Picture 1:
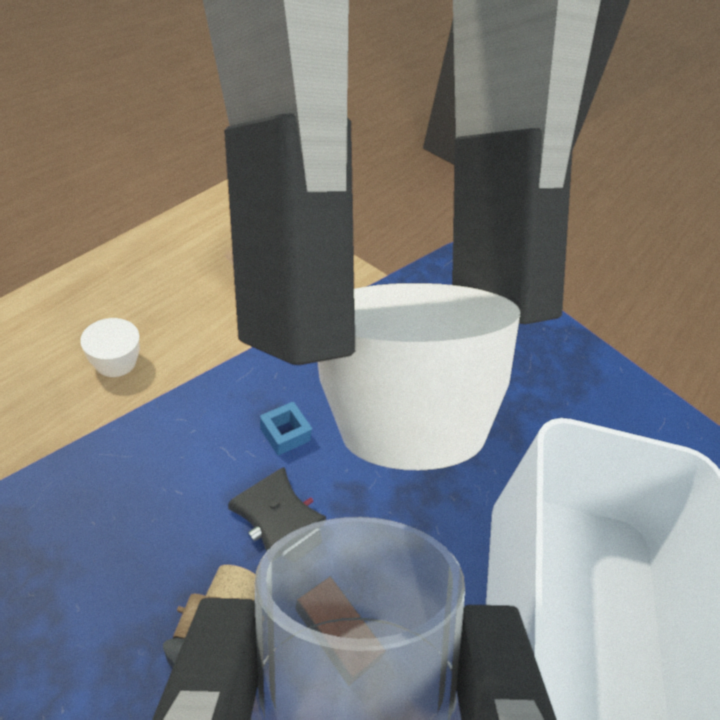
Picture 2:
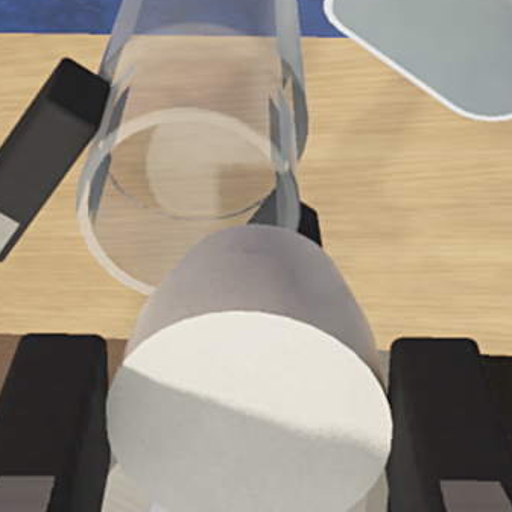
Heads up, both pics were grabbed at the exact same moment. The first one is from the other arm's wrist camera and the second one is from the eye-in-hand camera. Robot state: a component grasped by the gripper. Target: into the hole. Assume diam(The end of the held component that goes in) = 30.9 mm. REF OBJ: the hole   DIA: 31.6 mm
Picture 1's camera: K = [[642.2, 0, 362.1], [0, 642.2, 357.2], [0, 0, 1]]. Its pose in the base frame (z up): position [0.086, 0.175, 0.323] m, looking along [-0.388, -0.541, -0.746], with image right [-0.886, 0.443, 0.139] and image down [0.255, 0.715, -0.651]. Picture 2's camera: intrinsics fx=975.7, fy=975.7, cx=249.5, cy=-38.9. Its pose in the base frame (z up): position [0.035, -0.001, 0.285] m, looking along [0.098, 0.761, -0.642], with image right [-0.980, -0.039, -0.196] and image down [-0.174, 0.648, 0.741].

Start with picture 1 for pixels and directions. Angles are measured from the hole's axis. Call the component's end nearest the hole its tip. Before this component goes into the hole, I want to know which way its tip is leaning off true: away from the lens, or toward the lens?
Away from the lens

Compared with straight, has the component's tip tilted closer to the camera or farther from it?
Farther from the camera.

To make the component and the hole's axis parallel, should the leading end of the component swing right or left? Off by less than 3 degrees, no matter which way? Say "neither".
neither

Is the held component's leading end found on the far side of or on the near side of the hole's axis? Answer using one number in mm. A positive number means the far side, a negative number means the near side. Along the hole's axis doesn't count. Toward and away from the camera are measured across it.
7.5

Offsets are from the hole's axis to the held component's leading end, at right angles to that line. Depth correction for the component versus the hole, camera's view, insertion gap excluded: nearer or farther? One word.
nearer
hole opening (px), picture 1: (359, 572)
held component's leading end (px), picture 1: (413, 433)
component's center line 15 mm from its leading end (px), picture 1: (413, 351)
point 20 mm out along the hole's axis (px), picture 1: (362, 466)
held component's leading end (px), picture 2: (258, 299)
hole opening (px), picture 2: (187, 209)
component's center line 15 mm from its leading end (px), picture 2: (251, 382)
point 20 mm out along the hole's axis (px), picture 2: (178, 292)
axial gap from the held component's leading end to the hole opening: 22.8 mm
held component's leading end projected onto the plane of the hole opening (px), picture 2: (258, 204)
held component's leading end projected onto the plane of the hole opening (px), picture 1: (407, 548)
